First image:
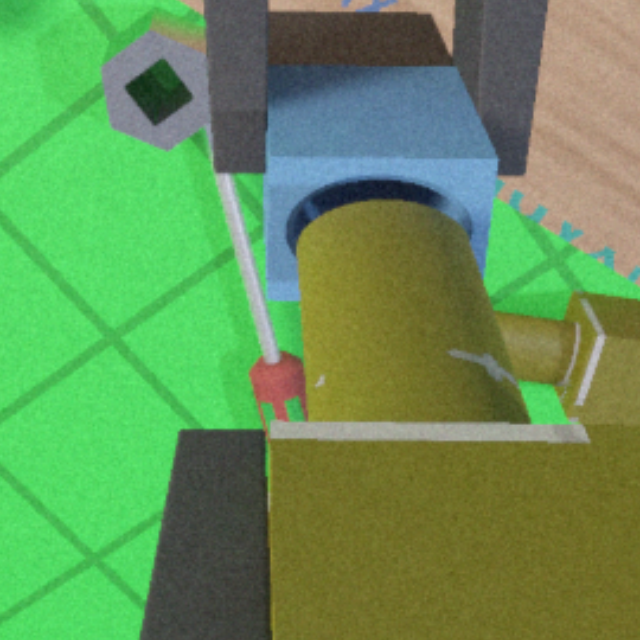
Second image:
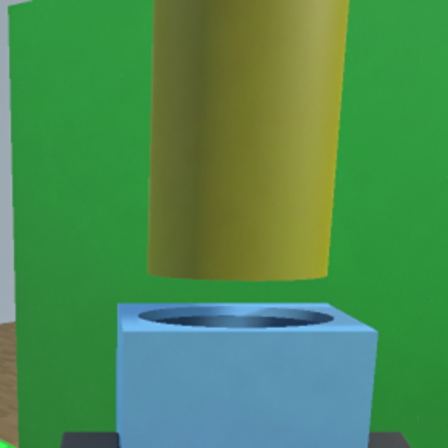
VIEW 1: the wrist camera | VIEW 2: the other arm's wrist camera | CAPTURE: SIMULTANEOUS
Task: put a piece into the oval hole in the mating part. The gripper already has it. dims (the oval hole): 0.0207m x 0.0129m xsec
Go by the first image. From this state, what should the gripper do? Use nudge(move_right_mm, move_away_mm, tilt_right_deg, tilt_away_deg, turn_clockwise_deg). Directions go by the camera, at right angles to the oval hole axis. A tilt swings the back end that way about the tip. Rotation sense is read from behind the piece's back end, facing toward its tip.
nudge(-0.1, 0.0, 0, 0, 0)
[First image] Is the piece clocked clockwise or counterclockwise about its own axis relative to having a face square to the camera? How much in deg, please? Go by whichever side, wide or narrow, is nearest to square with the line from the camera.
14° clockwise
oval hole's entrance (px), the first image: [378, 232]
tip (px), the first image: [383, 249]
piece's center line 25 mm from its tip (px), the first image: [405, 358]
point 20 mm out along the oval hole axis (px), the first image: [396, 311]
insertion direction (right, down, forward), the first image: [-0.01, -0.52, 0.85]
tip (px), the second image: [236, 273]
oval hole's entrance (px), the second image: [235, 316]
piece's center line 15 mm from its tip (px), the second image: [243, 137]
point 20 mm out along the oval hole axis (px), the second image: [243, 136]
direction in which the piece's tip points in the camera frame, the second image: [-0.01, 0.97, 0.26]
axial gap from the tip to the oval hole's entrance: 5 mm
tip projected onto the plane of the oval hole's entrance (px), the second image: [234, 316]
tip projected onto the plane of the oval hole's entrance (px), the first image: [379, 232]
